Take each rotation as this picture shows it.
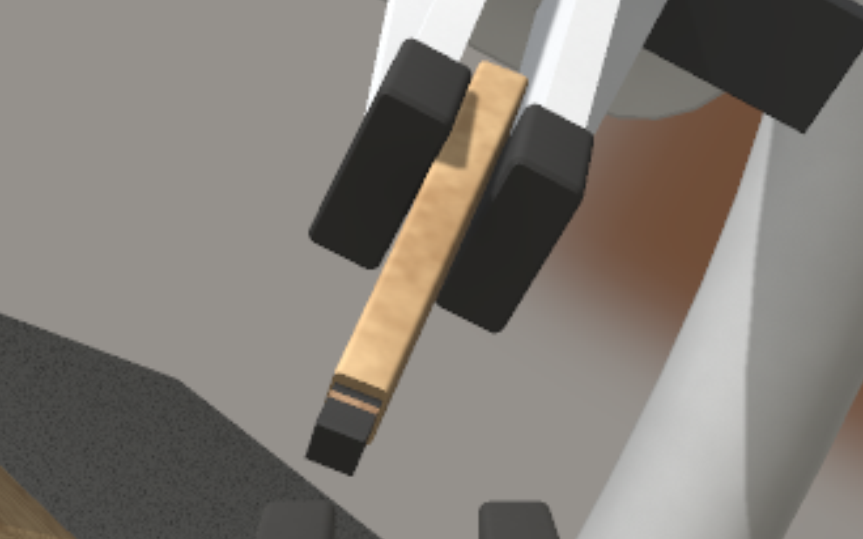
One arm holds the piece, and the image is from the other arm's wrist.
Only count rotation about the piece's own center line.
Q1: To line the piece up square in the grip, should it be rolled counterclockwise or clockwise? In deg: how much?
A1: Clockwise, 8.7 deg
